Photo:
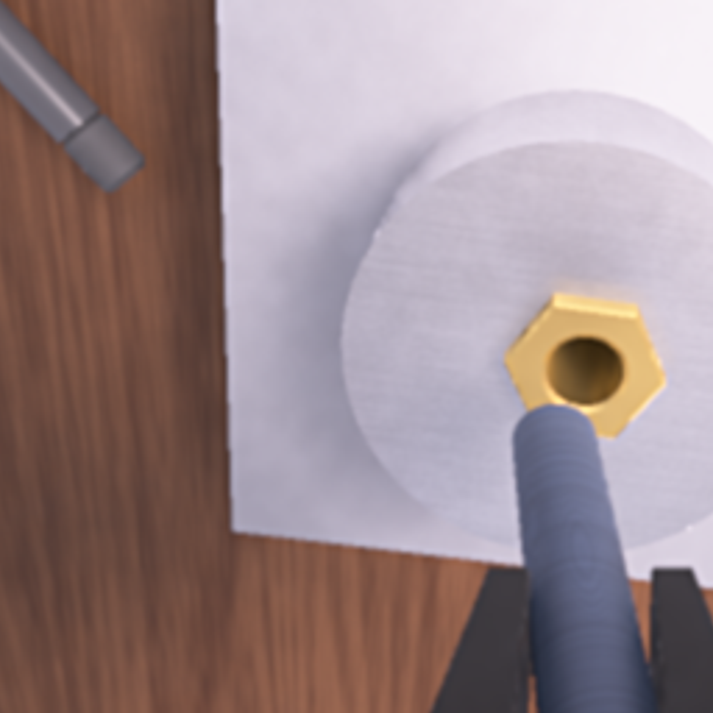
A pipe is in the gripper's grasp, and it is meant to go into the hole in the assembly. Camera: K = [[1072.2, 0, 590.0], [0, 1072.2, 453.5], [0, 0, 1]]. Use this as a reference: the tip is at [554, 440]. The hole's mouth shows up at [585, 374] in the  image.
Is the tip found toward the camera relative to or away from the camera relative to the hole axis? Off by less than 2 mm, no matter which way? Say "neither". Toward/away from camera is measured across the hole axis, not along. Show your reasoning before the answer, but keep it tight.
Tip at [554, 440], hole at [585, 374]
Gap along the axis ≈ 16.9 mm
Pushed straight in, it lands at [558, 372]
Its miss has a component of 1.6 px toward the camera
Scale that way ≈ 7.13 px/mm
Offset = 1.6 / 7.13 = 0.2 mm
So: neither
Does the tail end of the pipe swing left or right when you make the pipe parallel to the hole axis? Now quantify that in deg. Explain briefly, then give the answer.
Tip at [554, 440]
30 mm back along its center line: [581, 613]
If it were straight, that would be at [544, 614]
The difference has a component of 37.0 px right
At about 11.39 px/mm, that's 37.0 / 11.39 = 3.2 mm
Its tail end leans asin(3.2 / 30) = 6° that way, so its tip points left
So: left, 6°
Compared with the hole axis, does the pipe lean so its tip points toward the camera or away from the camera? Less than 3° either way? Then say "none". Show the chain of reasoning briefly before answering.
Tip at [554, 440]
30 mm back along its center line: [581, 613]
If it were straight, that would be at [544, 614]
The difference has a component of 1.5 px toward the camera
At about 8.84 px/mm, that's 1.5 / 8.84 = 0.2 mm
Its tail end leans asin(0.2 / 30) = 0° that way
So: none
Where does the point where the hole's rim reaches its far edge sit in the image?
[583, 408]
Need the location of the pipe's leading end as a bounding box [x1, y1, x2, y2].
[511, 403, 596, 476]
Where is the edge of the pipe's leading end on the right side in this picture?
[596, 439]
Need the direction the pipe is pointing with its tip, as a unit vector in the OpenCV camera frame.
[-0.11, -0.52, 0.85]
